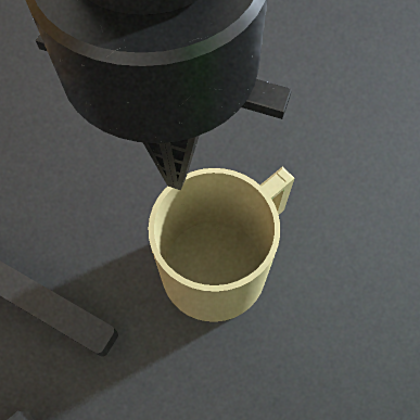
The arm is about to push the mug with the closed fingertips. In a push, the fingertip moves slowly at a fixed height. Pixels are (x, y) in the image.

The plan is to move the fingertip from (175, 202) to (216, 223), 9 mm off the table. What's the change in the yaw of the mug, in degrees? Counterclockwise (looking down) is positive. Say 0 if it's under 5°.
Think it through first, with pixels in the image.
In the image, it goes mostly right.
The center of mass is at (220, 247). Projected to the push's height, it's at (219, 259).
The push's line passes above the center of mass.
Pushing right, above the center of mass, turns it clockwise.
Answer: -27
